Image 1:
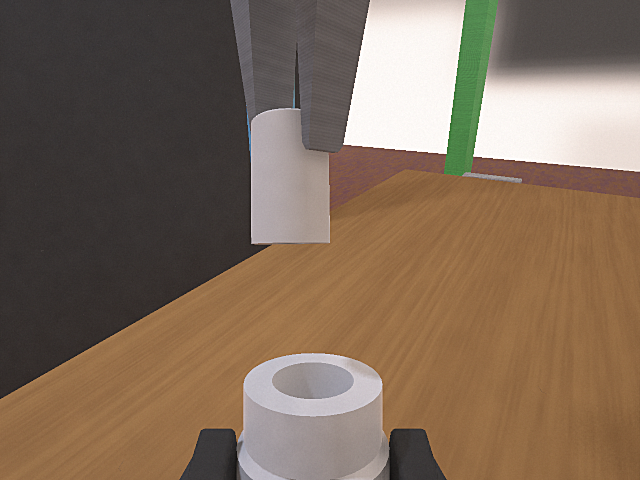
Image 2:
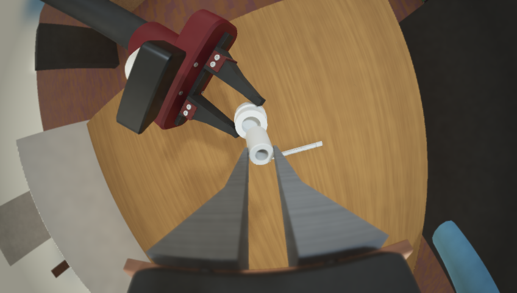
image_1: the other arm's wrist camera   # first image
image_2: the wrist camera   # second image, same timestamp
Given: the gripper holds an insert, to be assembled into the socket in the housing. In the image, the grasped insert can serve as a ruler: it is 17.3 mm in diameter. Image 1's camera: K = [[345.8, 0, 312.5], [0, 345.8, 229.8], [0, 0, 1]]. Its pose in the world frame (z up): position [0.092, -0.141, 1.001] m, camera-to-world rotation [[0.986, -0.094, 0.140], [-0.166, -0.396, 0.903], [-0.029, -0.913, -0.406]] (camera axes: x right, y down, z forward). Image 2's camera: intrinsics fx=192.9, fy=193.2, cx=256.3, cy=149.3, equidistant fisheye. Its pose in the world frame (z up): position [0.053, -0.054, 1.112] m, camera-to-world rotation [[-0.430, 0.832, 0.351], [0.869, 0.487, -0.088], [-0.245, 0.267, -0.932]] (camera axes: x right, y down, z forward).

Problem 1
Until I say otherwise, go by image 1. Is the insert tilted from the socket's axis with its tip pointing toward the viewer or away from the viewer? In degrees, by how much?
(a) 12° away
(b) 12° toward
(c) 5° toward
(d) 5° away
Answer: c

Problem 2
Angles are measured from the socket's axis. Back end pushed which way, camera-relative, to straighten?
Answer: Toward the camera.

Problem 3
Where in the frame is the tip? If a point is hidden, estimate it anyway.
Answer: [291, 243]

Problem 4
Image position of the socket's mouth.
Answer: [312, 378]

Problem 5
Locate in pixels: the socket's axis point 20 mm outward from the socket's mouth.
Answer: [312, 288]

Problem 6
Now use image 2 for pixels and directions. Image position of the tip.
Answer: [256, 135]

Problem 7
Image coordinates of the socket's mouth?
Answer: [251, 125]

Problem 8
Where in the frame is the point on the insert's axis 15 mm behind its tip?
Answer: [259, 145]

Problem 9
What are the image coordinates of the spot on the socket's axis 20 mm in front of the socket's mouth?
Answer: [252, 134]

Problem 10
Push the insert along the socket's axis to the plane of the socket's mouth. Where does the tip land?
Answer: [254, 121]

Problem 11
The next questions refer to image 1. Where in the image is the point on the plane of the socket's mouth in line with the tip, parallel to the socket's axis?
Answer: [291, 378]

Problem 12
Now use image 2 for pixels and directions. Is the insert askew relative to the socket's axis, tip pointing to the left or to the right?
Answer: Left
